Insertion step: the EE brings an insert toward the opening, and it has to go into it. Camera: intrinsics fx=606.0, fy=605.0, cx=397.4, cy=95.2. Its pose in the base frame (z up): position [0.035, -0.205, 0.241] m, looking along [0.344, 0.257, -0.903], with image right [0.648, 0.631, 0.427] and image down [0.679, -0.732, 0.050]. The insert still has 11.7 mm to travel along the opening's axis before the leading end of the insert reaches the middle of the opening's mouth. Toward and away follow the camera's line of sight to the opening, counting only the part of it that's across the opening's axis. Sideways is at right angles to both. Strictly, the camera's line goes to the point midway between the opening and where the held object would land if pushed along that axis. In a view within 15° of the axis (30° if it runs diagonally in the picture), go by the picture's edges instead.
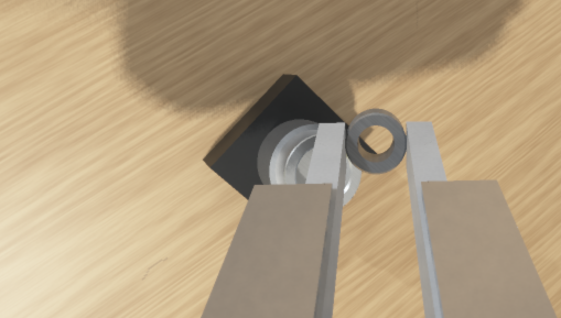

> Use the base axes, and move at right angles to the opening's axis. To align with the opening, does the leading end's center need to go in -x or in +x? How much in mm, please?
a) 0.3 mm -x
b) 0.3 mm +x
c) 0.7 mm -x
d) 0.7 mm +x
c
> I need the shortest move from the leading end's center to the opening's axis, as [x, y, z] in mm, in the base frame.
[-0.7, -18.8, 0.0]
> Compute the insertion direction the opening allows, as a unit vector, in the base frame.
[0.00, 0.00, -1.00]
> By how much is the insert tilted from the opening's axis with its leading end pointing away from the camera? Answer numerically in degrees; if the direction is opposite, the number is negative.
21.0
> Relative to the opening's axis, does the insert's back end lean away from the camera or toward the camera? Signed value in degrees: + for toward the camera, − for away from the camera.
21.0
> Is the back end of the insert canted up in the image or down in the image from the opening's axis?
Down
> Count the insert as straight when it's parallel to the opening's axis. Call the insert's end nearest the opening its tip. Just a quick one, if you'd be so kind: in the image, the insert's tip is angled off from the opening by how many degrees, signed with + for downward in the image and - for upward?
-9.8°
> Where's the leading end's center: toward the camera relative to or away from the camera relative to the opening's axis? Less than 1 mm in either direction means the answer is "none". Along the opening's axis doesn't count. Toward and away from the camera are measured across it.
Away
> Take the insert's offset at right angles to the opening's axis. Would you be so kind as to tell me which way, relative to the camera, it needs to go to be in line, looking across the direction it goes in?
Toward the camera
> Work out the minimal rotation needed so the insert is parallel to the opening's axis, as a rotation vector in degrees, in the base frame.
[-17, 16, 0]
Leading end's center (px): (375, 136)
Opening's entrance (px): (324, 174)
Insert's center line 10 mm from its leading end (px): (375, 141)
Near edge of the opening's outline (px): (298, 164)
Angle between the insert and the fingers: 14.3°
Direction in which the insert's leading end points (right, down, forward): [-0.04, -0.07, 1.00]
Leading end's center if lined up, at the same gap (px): (336, 180)
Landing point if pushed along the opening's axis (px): (362, 133)
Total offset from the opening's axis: 18.8 mm
